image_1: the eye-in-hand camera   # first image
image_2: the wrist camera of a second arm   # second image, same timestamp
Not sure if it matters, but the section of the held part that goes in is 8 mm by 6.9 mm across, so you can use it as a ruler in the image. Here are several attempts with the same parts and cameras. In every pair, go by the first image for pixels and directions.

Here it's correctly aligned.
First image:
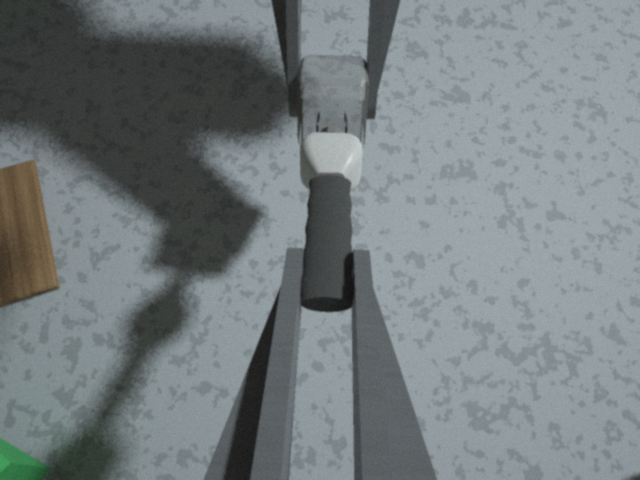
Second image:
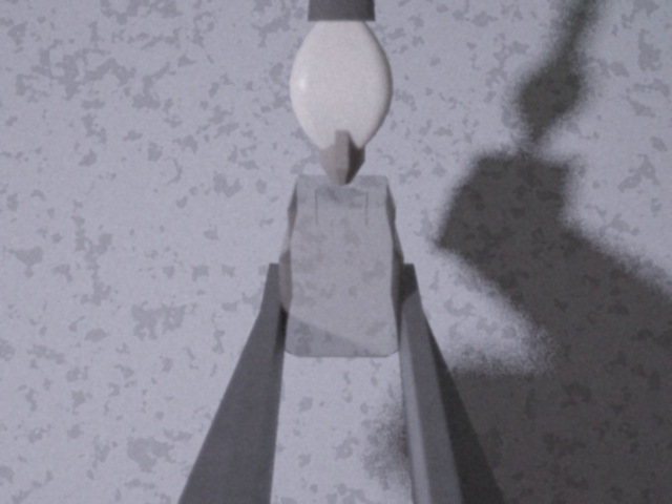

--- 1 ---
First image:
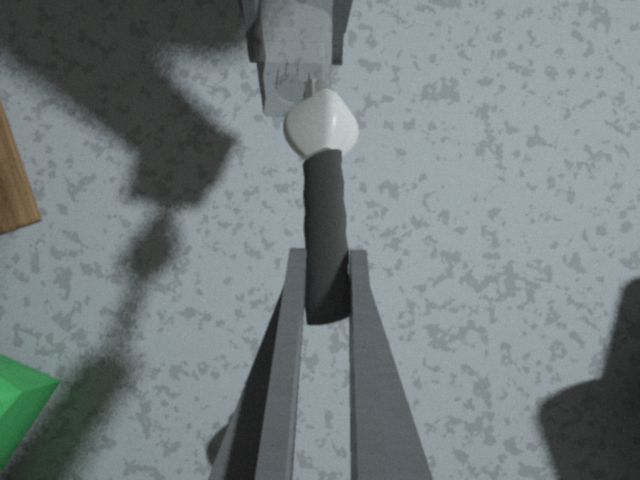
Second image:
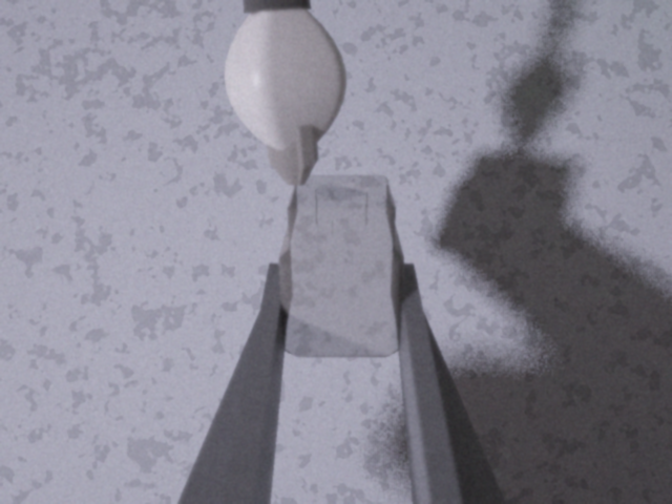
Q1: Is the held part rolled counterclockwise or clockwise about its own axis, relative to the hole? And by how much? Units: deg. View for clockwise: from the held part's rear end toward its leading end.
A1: Counterclockwise, 31°
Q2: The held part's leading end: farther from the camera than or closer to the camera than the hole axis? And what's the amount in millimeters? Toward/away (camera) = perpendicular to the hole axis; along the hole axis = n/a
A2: Closer, 4.8 mm
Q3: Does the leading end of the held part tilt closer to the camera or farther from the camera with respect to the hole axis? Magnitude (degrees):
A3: Farther, 1°
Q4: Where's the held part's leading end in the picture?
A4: x=319, y=84
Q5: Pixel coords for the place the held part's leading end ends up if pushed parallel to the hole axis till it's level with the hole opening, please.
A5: x=319, y=77
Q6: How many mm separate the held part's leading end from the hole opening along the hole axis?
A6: 2.3 mm

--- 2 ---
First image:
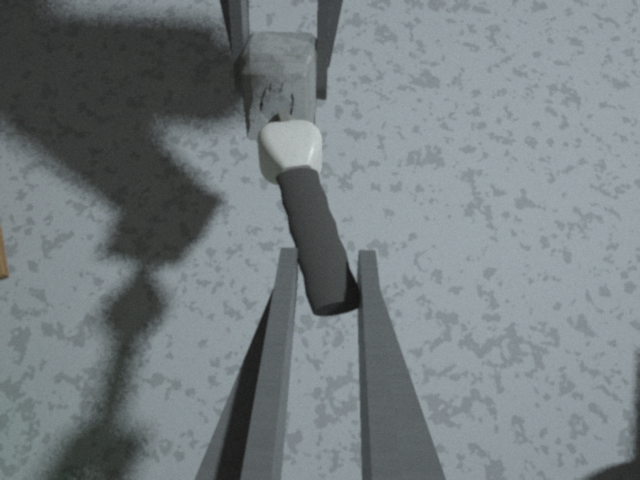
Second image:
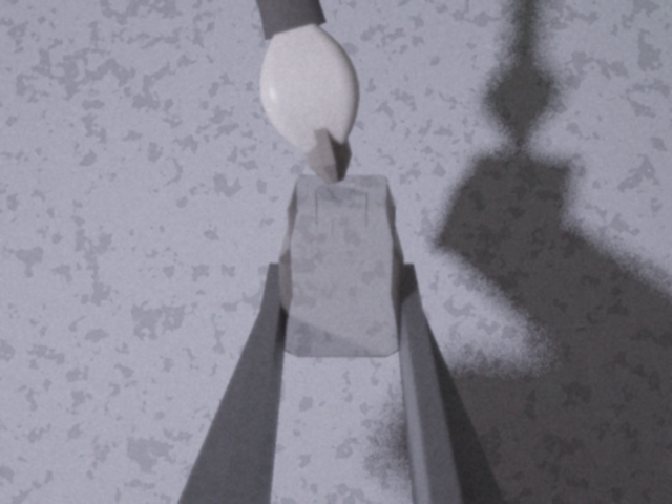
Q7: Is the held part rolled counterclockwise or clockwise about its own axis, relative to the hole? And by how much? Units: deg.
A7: 0°
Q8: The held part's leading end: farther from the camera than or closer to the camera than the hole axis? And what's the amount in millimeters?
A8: Farther, 1.7 mm
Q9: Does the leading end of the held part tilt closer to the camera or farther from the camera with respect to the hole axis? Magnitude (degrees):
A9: Closer, 2°
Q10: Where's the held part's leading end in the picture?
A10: x=279, y=118
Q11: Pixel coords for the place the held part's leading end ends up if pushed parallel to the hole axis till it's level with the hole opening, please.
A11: x=280, y=117
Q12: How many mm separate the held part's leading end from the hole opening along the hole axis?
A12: 0.7 mm

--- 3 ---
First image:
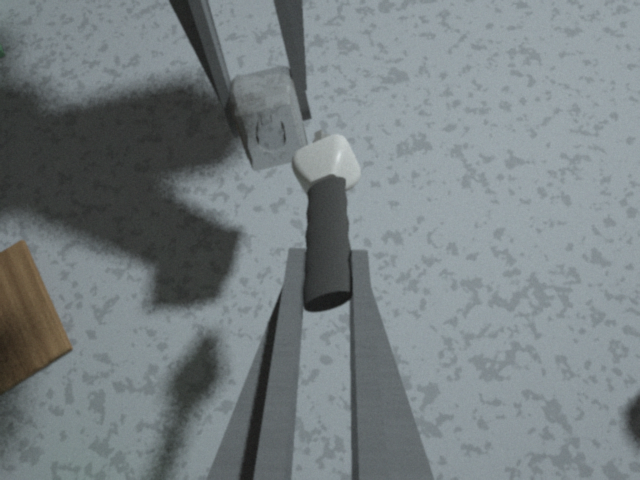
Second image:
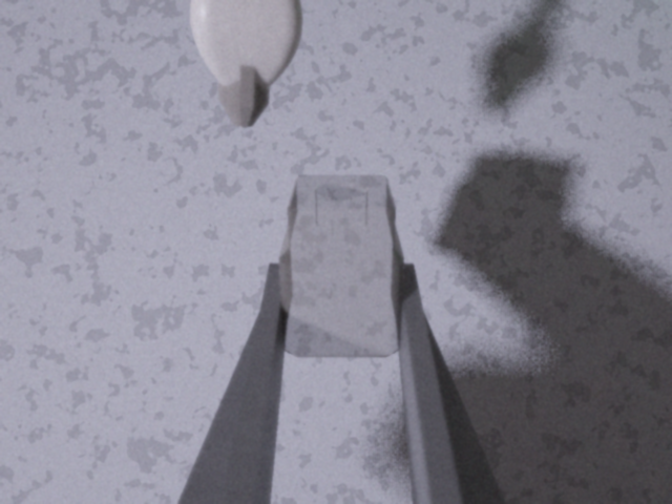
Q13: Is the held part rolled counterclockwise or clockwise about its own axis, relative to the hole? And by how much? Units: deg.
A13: Counterclockwise, 13°
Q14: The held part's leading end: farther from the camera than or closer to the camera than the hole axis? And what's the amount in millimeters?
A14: Closer, 1.9 mm
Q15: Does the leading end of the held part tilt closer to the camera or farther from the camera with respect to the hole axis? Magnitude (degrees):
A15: Farther, 2°
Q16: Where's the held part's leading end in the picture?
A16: x=325, y=140
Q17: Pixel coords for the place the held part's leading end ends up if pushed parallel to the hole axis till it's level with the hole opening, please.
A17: x=321, y=123
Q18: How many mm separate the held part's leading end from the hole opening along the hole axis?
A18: 9.7 mm
